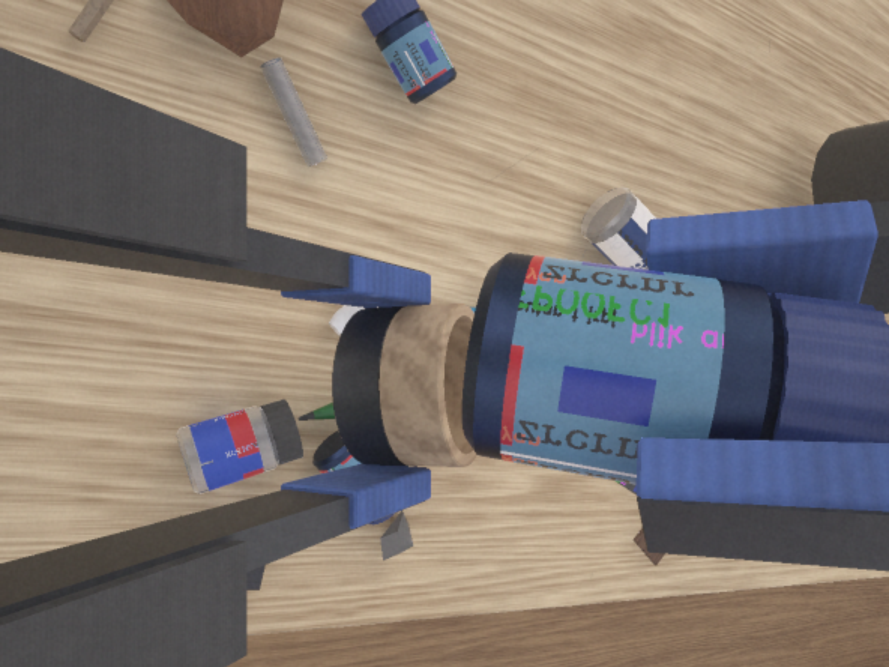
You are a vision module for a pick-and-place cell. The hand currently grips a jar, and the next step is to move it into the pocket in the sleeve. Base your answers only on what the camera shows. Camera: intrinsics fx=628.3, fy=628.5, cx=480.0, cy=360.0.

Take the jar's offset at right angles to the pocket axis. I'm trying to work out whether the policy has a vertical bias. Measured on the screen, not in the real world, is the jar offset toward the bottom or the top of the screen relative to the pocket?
Top
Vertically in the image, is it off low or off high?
High
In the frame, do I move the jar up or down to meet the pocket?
down
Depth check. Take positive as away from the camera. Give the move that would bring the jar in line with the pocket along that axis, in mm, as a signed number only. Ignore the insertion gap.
+47
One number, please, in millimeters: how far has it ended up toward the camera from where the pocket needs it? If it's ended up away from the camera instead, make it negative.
+47 mm
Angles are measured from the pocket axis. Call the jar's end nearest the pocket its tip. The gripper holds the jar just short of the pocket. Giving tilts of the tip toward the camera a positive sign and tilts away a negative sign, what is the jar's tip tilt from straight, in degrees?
+8°
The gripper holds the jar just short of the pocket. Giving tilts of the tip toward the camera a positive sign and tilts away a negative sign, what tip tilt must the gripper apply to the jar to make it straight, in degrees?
-8°
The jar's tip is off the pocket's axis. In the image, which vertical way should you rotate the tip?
Down
